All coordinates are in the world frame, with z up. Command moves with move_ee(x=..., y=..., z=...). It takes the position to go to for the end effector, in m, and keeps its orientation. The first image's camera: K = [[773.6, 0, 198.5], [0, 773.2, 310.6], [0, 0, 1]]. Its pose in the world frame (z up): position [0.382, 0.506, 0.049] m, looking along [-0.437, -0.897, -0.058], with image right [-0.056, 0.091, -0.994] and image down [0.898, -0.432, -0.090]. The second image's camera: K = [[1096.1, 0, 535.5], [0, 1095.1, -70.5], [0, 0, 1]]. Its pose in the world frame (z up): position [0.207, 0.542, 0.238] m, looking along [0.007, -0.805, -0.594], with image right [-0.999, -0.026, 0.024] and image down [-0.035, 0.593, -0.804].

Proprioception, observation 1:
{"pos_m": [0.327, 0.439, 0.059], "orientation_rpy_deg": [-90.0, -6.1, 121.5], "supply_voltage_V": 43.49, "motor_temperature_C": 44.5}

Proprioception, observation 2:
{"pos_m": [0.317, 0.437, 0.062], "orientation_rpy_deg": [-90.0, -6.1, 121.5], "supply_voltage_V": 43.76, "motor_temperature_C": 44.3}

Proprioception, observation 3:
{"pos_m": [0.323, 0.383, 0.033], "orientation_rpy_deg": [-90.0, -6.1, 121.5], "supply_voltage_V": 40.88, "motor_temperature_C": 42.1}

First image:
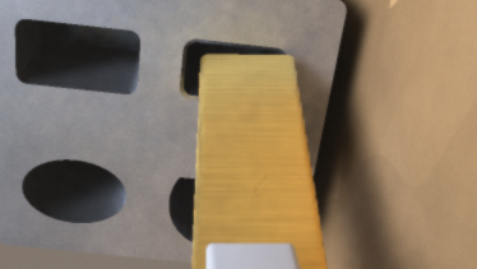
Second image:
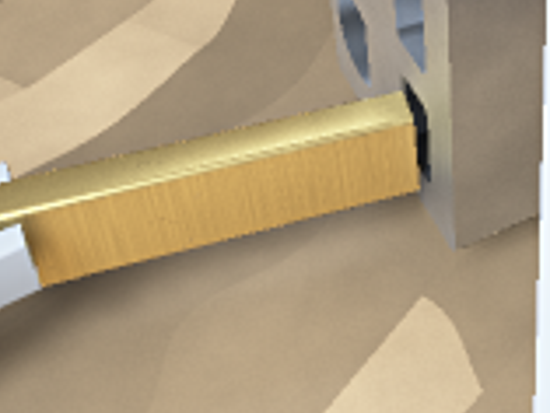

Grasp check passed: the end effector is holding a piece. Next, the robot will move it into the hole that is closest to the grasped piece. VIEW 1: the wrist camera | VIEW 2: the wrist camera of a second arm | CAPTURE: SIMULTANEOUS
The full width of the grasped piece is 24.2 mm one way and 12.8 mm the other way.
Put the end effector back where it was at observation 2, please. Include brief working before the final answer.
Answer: Now at [0.323, 0.383, 0.033]
Move by [-0.006, 0.054, 0.029]
x: 0.323 - 0.006 = 0.317
y: 0.383 + 0.054 = 0.437
z: 0.033 + 0.029 = 0.062
Answer: move_ee(x=0.317, y=0.437, z=0.062)
